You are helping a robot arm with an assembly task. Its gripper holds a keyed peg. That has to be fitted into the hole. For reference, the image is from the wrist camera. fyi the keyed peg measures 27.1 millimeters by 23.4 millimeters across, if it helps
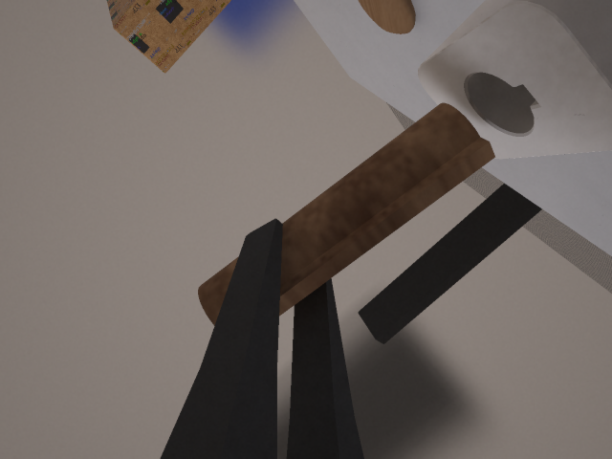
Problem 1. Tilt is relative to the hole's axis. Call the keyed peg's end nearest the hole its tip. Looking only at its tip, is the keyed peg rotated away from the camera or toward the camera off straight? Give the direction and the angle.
Toward the camera, 3.2°

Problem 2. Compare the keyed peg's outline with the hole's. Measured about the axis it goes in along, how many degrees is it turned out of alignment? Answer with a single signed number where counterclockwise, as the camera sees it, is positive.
-24.5 degrees

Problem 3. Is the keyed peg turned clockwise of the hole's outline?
Yes.

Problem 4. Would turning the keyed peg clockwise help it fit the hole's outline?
No.

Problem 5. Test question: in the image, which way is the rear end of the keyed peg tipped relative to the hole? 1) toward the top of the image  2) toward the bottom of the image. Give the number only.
1

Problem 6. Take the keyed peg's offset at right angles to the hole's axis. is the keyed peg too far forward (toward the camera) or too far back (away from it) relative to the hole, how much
too far back, 5.6 mm
